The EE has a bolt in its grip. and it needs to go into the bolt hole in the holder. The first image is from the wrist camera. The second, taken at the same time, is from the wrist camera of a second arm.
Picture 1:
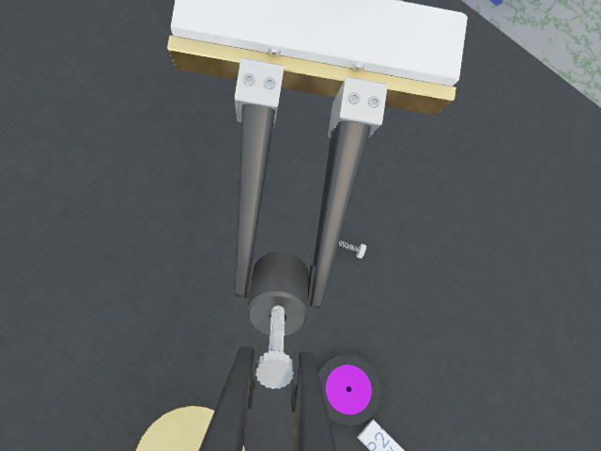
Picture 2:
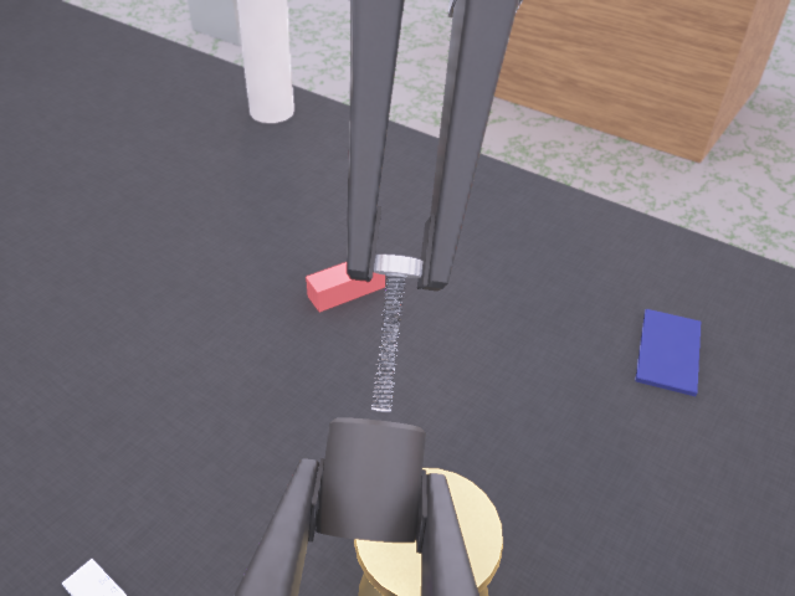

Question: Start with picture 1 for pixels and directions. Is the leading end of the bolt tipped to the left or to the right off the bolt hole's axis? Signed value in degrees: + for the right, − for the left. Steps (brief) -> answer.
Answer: Leading end at (278, 311)
30 mm back along its center line: (275, 360)
If it were straight, that would be at (272, 373)
The difference has a component of 1.5 px to the right
At about 3.03 px/mm, that's 1.5 / 3.03 = 0.5 mm
Its tail end leans asin(0.5 / 30) = 1° that way, so its leading end points to the left
Final answer: -1
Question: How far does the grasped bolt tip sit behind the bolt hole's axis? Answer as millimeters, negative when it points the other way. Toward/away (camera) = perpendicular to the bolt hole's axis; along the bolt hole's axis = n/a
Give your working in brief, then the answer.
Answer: Picture 1: leading end at (278, 311), bolt hole at (278, 317)
Picture 2: leading end at (381, 410), bolt hole at (376, 423)
Let g be the gap along the axis, d the offset away from picture 1's camera, and s the offset to the right in picture 1
s ≈ -0.2 mm
In picture 1 it looks -2.3 mm out along the axis: 0.69 g + 0.72 d = -2.3
In picture 2 it looks 3.2 mm out along the axis: 1.0 g - 0.08 d + 0.01 s = 3.2
Solving: g = 2.7 mm, d = -5.8 mm
Final answer: -5.8
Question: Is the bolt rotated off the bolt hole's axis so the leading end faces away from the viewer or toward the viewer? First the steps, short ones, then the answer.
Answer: Leading end at (278, 311)
30 mm back along its center line: (275, 360)
If it were straight, that would be at (272, 373)
The difference has a component of 11.4 px toward the viewer
At about 2.08 px/mm, that's 11.4 / 2.08 = 5.5 mm
Its tail end leans asin(5.5 / 30) = 11° that way, so its leading end points away from the viewer
Final answer: away
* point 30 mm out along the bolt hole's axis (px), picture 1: (272, 378)
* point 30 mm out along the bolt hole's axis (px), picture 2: (389, 305)
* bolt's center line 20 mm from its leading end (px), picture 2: (390, 327)
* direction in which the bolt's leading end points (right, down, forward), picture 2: [-0.11, 0.99, -0.06]
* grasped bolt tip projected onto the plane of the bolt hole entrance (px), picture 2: (379, 422)
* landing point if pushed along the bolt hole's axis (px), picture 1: (278, 306)
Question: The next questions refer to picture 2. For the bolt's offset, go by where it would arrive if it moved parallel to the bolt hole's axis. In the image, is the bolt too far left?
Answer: No
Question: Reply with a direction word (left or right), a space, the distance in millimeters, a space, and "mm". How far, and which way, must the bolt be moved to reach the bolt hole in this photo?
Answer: left 0.8 mm
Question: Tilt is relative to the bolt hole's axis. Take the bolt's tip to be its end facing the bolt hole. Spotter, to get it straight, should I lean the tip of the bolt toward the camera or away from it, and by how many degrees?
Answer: Toward the camera, 11°
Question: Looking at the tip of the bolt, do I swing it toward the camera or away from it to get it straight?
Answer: Toward
